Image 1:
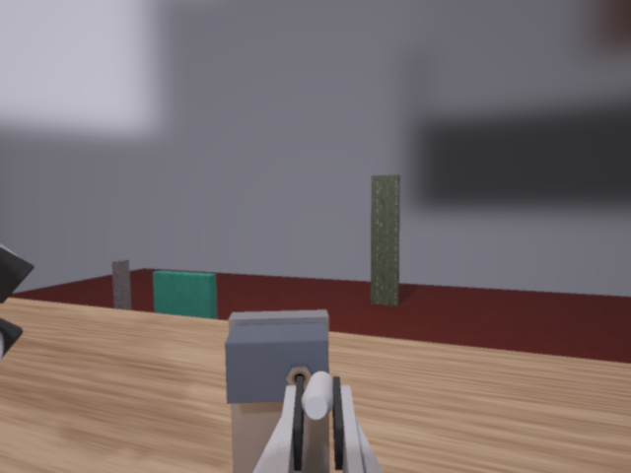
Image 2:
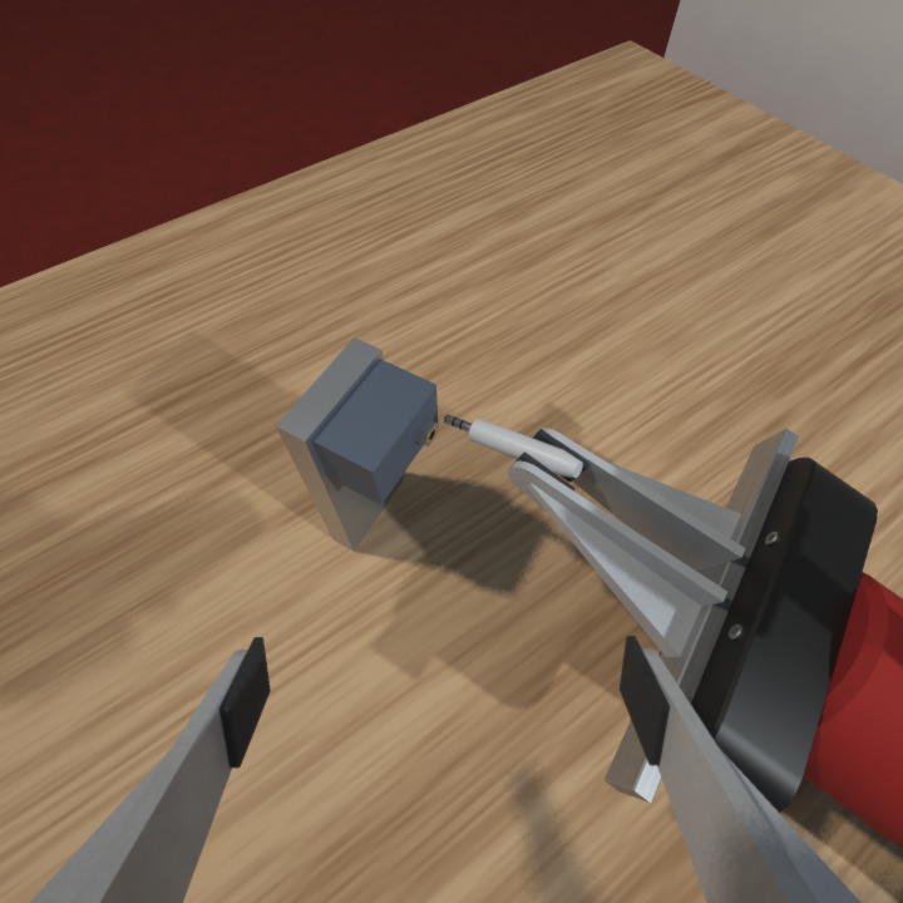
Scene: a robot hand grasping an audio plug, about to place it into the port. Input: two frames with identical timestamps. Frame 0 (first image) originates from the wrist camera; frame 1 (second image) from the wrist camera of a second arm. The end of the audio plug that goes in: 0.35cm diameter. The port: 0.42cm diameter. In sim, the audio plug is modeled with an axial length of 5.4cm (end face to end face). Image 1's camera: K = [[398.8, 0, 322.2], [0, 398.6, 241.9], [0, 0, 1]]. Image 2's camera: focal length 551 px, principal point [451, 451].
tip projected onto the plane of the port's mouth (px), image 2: [444, 417]
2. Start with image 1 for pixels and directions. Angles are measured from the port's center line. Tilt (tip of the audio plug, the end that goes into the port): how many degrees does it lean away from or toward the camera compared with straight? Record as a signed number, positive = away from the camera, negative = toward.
17.3°
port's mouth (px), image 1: [299, 378]
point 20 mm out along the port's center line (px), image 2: [481, 458]
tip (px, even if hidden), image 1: [322, 378]
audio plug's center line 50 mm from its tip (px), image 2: [567, 465]
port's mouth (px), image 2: [432, 434]
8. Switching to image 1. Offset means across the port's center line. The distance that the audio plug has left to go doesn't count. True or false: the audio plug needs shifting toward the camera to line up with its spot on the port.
True
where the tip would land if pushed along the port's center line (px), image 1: [322, 378]
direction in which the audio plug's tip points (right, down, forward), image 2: [-0.77, -0.33, 0.54]
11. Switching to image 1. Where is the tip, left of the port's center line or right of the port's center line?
right
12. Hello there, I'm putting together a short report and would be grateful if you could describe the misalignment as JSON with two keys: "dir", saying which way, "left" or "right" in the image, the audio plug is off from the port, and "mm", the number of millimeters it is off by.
{"dir": "right", "mm": 8.7}
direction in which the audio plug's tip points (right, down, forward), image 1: [0.03, 0.20, 0.98]
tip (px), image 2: [445, 418]
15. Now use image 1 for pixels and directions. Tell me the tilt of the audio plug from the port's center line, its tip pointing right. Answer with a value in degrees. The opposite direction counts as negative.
4.2
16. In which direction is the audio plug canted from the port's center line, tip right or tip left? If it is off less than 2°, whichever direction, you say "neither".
right
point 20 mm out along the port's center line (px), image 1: [300, 404]
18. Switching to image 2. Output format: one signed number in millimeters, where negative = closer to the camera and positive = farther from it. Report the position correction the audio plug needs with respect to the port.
-4.5
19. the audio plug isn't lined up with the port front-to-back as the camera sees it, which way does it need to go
forward, toward the camera
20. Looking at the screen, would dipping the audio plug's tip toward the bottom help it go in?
No
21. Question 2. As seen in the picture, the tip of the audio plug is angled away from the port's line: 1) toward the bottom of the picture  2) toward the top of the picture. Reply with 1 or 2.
1
